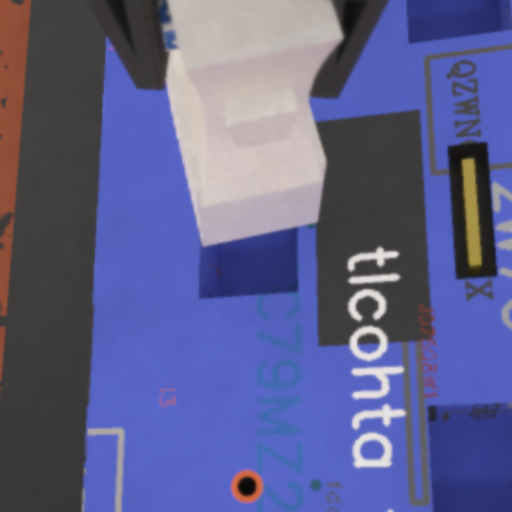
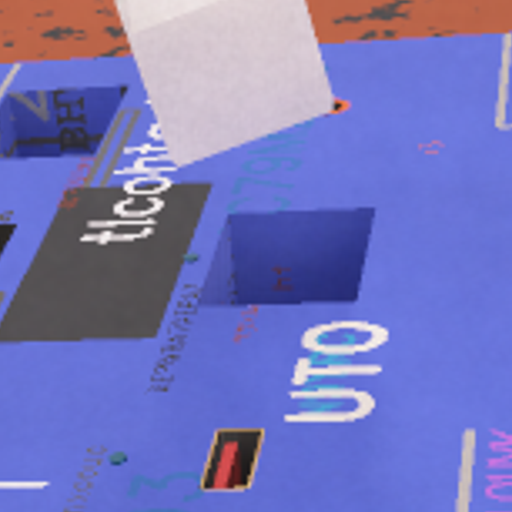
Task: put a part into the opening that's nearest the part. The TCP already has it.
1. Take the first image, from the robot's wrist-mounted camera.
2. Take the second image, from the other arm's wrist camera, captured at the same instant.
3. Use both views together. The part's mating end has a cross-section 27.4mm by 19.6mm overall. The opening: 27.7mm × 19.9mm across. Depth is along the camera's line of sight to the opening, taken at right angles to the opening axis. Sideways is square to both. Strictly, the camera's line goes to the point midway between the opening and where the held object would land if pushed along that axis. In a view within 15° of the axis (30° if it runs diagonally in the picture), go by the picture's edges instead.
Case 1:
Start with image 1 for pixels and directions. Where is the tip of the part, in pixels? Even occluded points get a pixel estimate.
x=242, y=168

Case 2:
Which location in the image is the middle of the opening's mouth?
x=247, y=229

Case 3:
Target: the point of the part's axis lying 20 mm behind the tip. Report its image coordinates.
x=239, y=97

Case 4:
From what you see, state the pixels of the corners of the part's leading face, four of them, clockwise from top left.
x=175, y=117, x=277, y=96, x=313, y=223, x=205, y=246

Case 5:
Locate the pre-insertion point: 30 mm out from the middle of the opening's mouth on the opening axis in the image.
x=207, y=159

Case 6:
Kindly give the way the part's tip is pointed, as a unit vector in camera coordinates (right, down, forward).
[0.03, 0.32, 0.95]

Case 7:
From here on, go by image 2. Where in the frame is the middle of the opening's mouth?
x=288, y=255

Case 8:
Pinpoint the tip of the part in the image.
x=243, y=97

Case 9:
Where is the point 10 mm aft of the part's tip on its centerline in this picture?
x=217, y=18

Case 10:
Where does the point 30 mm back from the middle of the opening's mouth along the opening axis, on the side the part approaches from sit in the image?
x=271, y=16

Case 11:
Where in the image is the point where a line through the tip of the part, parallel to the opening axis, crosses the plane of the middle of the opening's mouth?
x=257, y=263

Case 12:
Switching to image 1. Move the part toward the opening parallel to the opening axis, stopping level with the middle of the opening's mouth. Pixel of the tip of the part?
x=266, y=217

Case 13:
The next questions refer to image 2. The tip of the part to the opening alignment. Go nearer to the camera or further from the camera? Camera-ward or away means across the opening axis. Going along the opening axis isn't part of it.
Further

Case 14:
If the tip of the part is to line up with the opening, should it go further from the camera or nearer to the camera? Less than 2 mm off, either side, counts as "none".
none

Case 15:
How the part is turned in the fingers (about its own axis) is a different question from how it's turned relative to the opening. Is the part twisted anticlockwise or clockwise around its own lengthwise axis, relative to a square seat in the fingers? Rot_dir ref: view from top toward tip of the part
Anticlockwise

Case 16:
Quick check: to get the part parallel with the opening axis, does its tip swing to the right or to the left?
Left

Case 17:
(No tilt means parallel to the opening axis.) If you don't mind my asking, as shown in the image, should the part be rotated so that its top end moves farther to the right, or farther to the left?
Its top end should move 13° farther to the right.

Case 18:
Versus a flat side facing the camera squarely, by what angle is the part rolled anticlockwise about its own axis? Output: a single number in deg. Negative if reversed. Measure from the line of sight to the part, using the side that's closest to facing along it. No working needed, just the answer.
-1

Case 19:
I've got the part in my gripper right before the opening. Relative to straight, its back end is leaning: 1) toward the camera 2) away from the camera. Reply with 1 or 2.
1

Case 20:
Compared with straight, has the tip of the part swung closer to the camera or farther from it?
farther

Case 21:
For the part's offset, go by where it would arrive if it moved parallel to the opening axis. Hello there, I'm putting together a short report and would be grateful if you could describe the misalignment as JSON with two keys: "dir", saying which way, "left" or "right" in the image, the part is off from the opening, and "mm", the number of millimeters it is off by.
{"dir": "left", "mm": 4}

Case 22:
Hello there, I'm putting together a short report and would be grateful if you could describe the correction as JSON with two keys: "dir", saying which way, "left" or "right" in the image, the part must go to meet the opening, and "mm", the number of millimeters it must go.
{"dir": "right", "mm": 4}

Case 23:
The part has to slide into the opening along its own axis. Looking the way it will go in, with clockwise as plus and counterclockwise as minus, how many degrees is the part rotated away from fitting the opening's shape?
-14°

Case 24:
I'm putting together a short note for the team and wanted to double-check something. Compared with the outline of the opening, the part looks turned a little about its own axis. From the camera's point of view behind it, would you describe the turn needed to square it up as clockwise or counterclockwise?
Clockwise

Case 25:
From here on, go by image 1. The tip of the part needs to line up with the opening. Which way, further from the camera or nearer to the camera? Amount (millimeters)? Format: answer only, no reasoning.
0 mm
